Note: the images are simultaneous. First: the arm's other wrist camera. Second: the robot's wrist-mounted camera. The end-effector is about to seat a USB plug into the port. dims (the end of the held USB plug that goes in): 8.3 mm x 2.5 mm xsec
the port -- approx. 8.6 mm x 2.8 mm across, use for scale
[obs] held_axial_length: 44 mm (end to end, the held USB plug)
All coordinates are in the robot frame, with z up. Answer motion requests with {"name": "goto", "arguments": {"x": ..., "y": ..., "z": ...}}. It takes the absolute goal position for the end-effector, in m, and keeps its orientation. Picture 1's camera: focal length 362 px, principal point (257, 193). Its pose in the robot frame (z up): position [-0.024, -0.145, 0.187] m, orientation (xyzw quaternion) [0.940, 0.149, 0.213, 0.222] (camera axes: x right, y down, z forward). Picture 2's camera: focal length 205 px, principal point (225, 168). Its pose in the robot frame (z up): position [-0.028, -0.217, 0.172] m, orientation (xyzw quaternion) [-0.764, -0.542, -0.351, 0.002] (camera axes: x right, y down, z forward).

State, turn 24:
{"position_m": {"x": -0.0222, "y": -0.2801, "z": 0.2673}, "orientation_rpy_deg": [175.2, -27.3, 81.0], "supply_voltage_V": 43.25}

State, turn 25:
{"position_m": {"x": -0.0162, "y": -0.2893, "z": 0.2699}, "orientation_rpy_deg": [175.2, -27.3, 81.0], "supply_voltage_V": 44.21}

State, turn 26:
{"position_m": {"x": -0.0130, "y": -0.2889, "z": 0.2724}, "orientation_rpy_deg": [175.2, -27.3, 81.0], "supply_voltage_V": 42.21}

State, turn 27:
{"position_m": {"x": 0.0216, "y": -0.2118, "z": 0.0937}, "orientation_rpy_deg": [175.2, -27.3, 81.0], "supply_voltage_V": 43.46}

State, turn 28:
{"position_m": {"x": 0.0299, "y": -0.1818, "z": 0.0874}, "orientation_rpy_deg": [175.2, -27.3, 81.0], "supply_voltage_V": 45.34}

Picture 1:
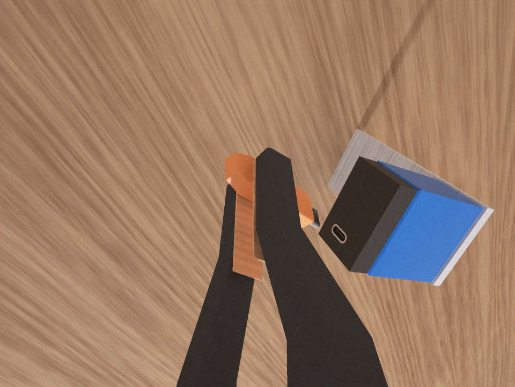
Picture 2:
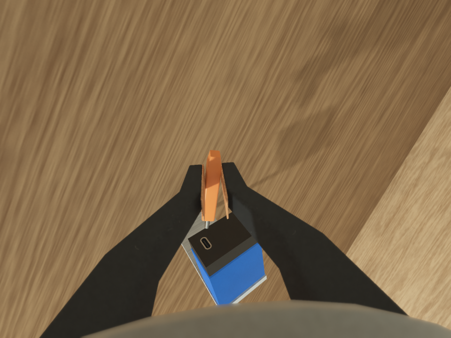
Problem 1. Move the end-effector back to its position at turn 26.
{"name": "goto", "arguments": {"x": -0.0130, "y": -0.2889, "z": 0.2724}}

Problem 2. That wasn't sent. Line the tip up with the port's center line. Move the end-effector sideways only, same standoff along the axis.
{"name": "goto", "arguments": {"x": 0.0299, "y": -0.1859, "z": 0.0879}}
